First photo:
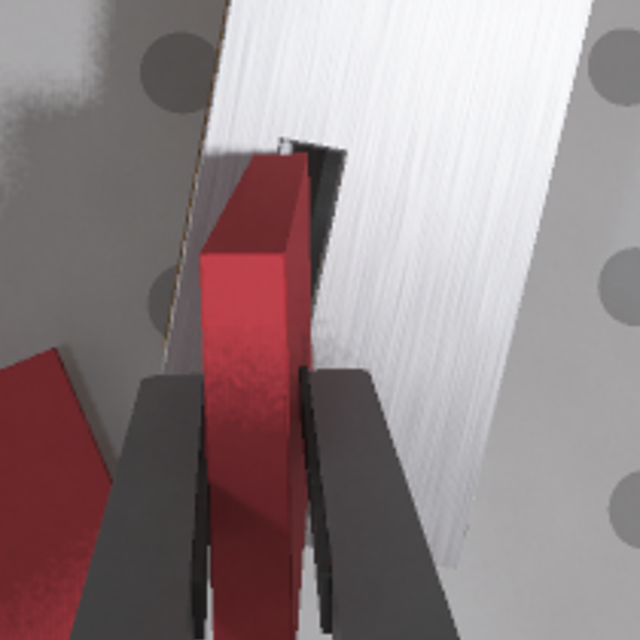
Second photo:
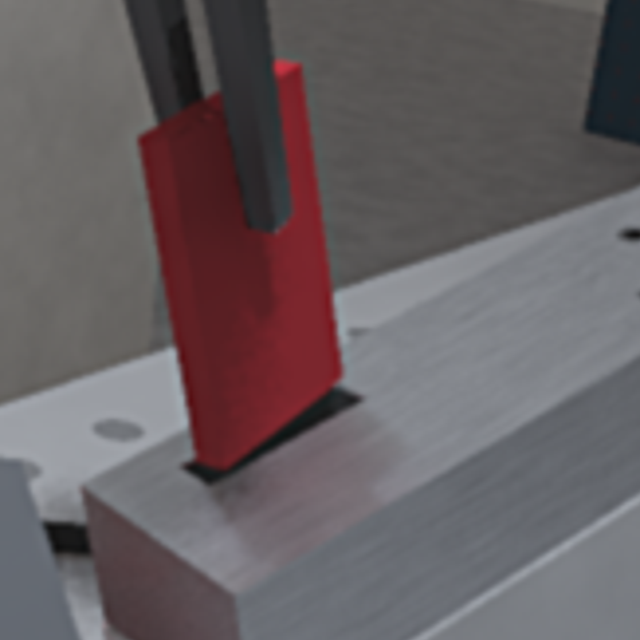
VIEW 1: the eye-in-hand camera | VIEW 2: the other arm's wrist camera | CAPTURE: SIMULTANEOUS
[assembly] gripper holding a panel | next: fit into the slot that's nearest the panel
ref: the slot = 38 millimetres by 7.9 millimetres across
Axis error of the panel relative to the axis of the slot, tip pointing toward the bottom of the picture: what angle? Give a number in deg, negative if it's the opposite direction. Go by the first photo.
1
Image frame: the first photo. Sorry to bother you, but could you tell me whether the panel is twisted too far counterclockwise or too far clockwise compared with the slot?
Counterclockwise
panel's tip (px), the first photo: (284, 294)
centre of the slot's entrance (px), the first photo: (285, 287)
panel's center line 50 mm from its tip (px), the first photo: (259, 418)
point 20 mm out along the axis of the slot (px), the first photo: (290, 329)
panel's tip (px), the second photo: (272, 419)
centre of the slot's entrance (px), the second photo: (274, 432)
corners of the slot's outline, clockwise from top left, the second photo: (182, 466), (335, 383), (364, 398), (209, 484)
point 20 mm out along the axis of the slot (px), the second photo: (264, 341)
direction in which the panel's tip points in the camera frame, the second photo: [0.20, 0.89, 0.41]
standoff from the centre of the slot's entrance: 2.9 mm
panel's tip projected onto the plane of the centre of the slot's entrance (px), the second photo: (273, 432)
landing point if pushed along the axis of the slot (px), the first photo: (283, 288)
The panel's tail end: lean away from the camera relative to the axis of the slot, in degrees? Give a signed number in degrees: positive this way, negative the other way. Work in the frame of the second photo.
4
